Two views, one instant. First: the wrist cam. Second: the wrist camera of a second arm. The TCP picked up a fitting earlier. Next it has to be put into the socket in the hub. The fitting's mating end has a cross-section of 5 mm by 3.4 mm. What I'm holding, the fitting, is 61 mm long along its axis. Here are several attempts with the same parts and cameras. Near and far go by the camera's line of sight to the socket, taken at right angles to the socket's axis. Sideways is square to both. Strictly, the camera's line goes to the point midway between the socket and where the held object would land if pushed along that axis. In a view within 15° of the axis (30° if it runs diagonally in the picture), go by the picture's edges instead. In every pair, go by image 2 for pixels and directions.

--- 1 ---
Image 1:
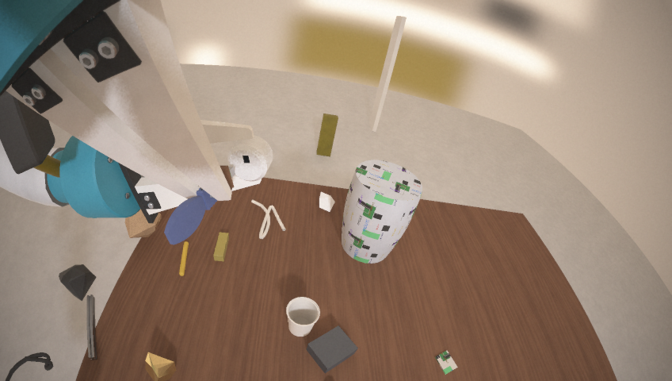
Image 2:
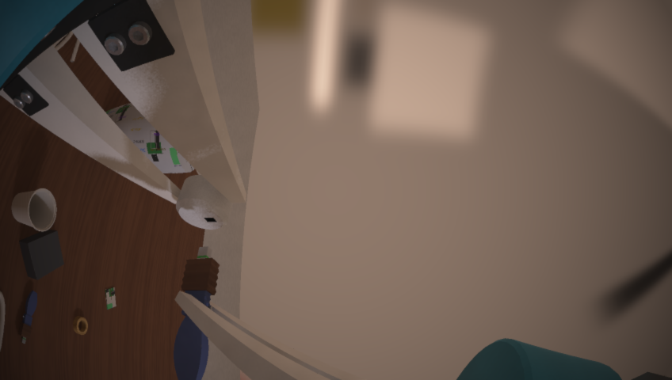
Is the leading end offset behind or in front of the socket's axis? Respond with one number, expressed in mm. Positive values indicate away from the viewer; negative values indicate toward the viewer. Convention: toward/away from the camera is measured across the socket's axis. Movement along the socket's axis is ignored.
-3

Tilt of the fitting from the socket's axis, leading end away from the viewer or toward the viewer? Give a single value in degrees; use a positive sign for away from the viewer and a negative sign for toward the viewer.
7

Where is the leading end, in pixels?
(205,248)

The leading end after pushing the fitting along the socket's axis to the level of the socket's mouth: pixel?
(213,217)

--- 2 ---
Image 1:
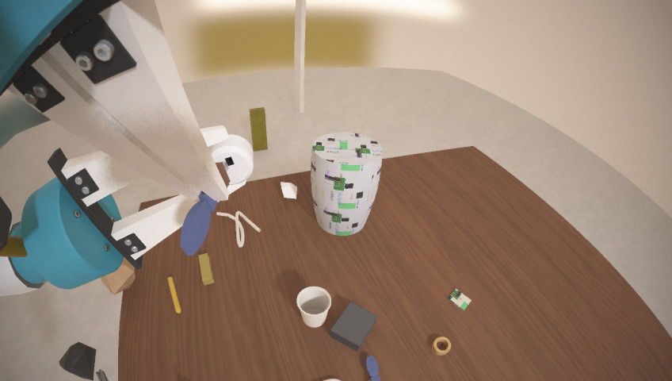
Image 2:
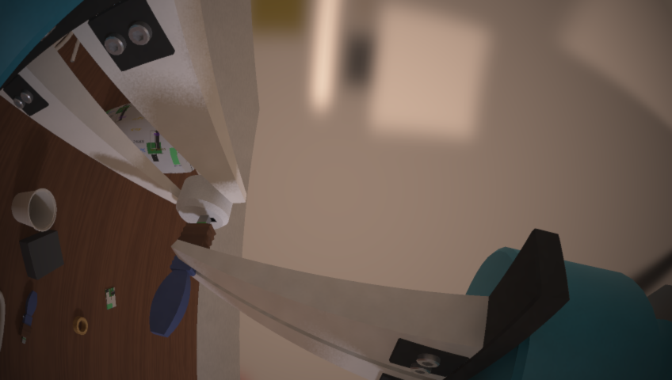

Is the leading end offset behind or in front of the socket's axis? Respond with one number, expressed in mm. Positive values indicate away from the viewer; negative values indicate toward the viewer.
-2

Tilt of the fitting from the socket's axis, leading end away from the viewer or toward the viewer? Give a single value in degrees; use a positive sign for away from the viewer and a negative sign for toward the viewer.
13

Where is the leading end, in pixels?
(205,217)

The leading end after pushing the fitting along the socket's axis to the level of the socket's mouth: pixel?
(206,216)

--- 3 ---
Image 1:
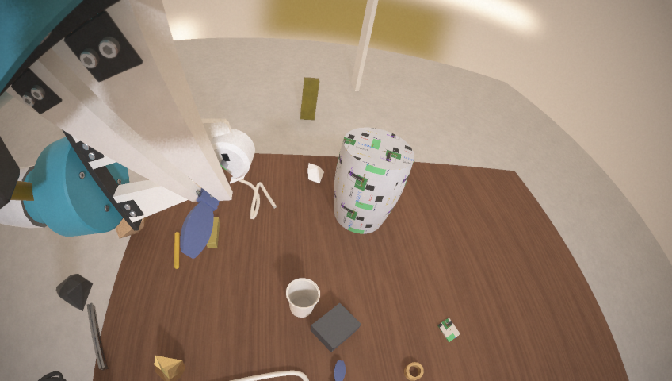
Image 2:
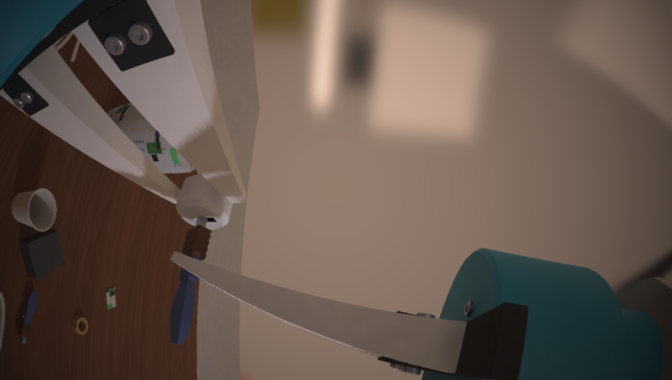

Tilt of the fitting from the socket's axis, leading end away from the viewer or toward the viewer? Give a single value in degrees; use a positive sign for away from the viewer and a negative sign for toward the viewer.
0

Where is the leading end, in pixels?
(202,218)

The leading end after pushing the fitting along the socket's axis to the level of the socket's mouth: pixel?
(202,217)

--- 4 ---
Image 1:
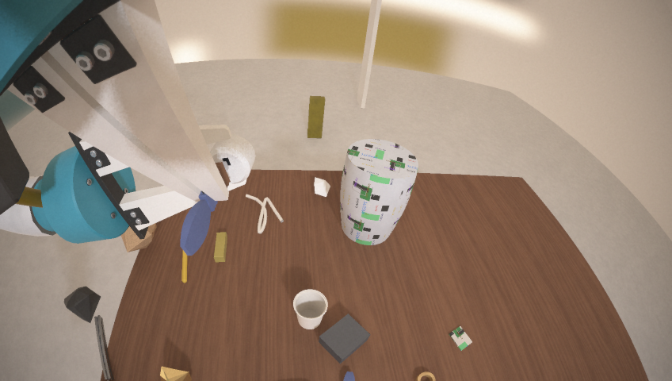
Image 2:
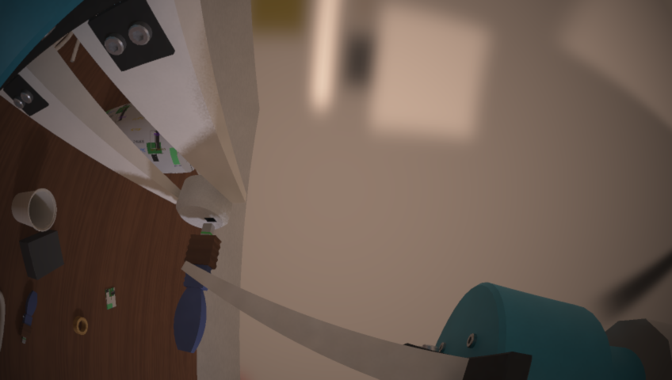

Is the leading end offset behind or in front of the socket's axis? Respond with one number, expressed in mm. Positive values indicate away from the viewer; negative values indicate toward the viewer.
0

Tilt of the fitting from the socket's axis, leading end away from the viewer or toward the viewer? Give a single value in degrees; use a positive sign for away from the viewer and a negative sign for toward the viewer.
0

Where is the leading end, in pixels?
(209,224)

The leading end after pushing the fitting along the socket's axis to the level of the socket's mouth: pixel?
(210,220)

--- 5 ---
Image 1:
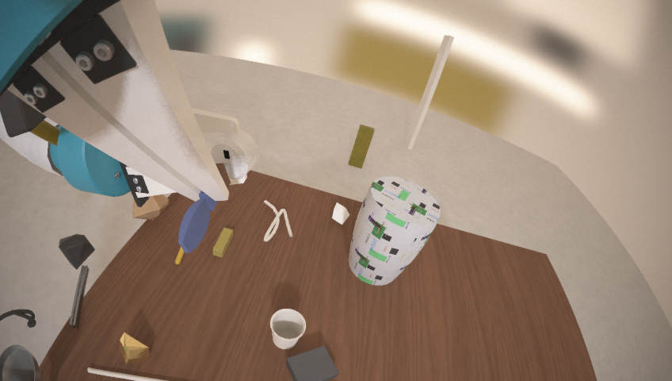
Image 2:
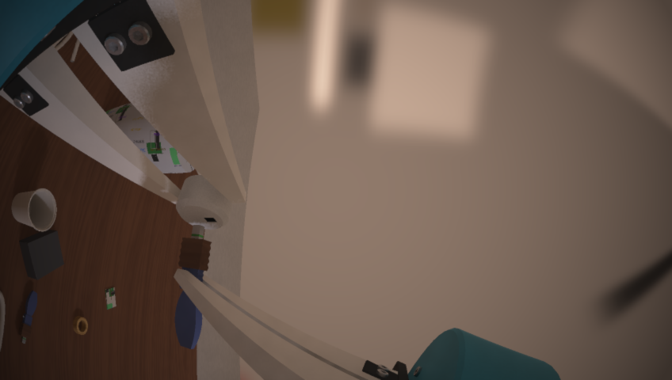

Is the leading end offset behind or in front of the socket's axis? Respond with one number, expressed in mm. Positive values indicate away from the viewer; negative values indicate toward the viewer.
4

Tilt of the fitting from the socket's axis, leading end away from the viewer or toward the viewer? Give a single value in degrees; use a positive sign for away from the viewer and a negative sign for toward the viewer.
-14

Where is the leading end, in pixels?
(199,225)

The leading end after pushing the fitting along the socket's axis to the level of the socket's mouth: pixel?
(200,220)
